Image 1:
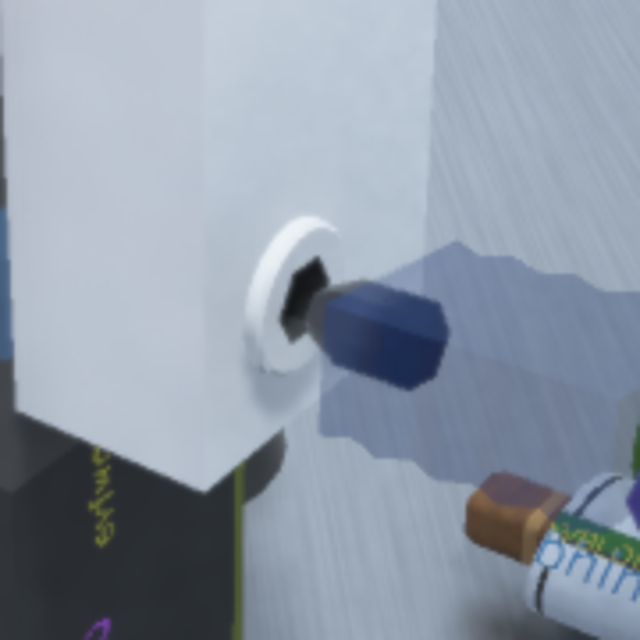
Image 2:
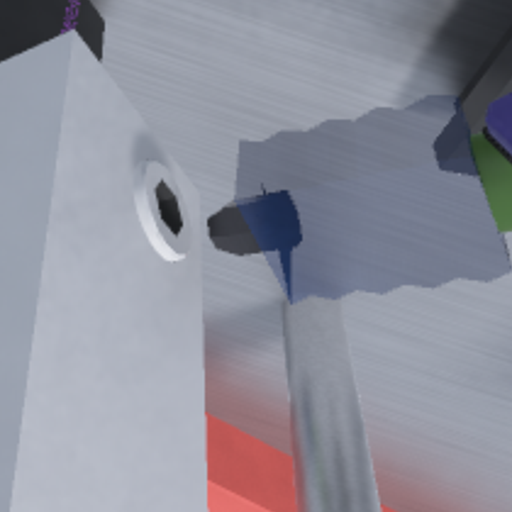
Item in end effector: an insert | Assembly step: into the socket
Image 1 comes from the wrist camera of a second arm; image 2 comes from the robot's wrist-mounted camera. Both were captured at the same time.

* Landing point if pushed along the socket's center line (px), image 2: (184, 239)
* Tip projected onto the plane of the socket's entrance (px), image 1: (277, 297)
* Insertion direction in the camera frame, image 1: [-0.73, -0.23, 0.64]
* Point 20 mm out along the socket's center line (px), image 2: (340, 158)
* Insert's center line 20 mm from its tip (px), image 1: (563, 392)
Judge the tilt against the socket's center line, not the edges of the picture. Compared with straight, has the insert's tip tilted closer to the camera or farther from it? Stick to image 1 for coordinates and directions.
Farther from the camera.
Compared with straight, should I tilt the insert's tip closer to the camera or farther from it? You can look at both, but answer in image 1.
Closer to the camera.
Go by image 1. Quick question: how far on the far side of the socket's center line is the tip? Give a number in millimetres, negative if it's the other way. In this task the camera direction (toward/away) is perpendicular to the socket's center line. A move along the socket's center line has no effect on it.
-4.4
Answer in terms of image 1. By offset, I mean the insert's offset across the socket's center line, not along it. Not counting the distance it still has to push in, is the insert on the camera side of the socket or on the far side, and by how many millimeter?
On the camera side, 4.4 mm.
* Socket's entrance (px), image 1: (304, 300)
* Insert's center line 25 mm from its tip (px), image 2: (454, 189)
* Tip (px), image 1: (320, 312)
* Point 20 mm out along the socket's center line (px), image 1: (542, 383)
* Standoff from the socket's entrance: 3.8 mm
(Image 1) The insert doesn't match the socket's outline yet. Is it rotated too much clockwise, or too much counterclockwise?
It's rotated too much clockwise.
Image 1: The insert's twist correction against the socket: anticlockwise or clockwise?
The twist correction is anticlockwise.
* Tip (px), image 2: (213, 231)
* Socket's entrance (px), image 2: (169, 207)
